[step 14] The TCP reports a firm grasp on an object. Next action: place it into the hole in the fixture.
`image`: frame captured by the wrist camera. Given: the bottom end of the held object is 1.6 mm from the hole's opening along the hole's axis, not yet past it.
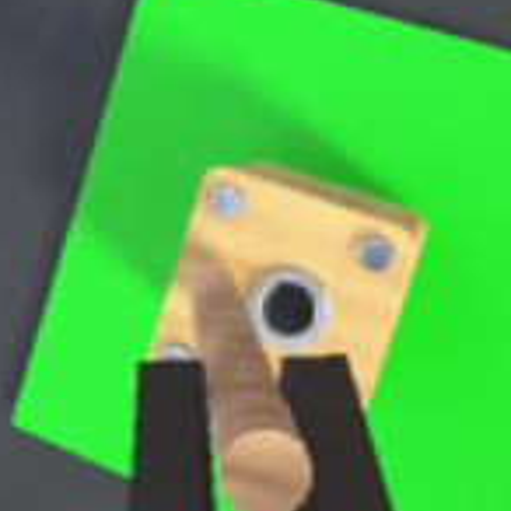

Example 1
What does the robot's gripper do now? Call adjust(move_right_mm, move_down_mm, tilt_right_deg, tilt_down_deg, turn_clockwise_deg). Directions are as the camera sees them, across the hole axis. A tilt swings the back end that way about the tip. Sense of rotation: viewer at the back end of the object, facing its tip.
adjust(13.0, 2.9, -18, -4, 0)
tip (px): (212, 290)
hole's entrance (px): (287, 309)
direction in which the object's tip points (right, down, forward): [0.01, -0.07, 1.00]
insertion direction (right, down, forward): [0.33, 0.01, 0.94]
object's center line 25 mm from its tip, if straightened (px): (170, 313)
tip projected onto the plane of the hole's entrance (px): (214, 288)
